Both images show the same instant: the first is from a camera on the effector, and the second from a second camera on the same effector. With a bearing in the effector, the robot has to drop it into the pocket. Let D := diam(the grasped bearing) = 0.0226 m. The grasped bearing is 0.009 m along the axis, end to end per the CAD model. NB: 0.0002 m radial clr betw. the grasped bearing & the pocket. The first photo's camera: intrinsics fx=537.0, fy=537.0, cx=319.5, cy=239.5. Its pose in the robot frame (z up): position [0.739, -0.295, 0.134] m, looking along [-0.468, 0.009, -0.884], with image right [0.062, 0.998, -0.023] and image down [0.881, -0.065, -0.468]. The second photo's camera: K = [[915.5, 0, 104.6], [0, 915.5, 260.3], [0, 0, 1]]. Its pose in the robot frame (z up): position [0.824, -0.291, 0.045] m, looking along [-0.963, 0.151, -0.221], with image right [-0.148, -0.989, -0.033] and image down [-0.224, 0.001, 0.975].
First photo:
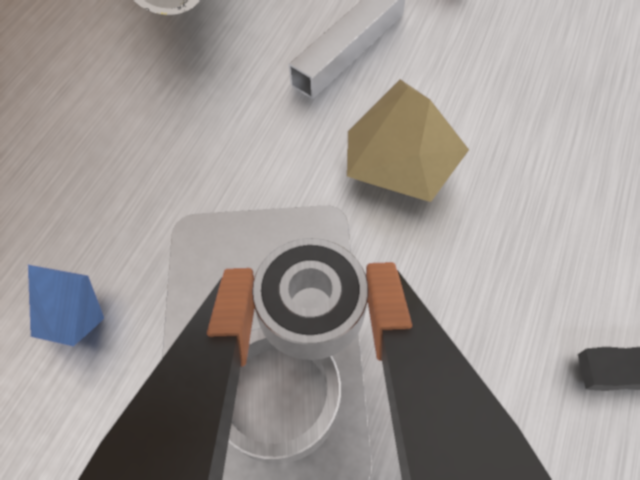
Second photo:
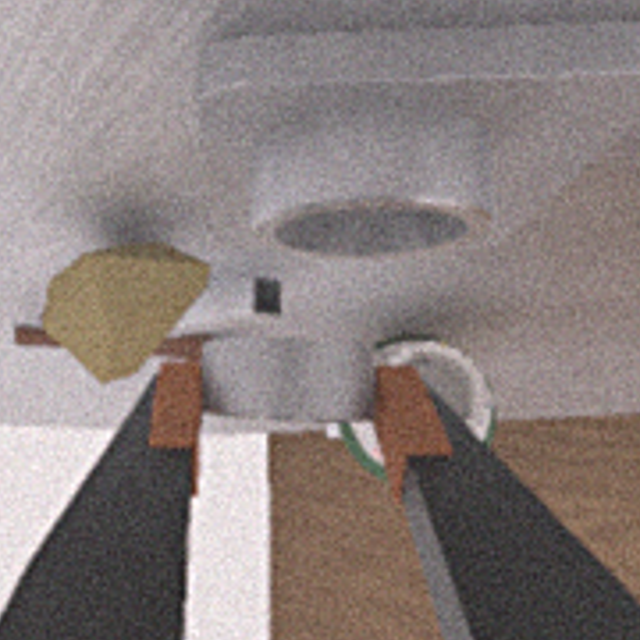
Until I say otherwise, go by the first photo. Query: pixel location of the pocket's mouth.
[274, 387]

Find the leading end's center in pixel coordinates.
[311, 306]

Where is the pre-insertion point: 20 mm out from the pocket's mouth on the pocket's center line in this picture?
[264, 363]

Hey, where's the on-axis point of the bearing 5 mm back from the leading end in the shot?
[310, 297]

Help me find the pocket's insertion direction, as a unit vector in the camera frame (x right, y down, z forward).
[0.02, 0.47, 0.88]

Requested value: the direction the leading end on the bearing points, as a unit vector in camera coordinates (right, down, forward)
[0.00, 0.49, 0.87]

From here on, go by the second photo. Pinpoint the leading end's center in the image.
[288, 347]

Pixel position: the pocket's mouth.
[368, 233]

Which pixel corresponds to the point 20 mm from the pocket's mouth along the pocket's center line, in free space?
[373, 399]

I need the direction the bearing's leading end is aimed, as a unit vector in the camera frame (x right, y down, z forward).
[0.05, -0.98, 0.19]

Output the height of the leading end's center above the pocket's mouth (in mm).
12 mm

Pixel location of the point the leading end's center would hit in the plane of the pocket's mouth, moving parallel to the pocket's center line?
[287, 258]

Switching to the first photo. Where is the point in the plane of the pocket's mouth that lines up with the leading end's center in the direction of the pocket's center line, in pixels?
[313, 326]

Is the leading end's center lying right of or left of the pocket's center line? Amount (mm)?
Right, 11 mm

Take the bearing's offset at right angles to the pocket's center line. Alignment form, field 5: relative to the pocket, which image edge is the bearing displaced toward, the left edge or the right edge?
Right edge

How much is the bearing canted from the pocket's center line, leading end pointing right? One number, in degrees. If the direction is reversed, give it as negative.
-2

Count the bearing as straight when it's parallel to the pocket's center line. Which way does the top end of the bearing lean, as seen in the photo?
Right

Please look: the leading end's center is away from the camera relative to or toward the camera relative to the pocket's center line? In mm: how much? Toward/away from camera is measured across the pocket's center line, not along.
Away, 11 mm

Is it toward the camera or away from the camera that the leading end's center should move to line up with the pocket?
Toward

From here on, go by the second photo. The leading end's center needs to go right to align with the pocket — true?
Yes

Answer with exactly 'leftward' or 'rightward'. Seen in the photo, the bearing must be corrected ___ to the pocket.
rightward
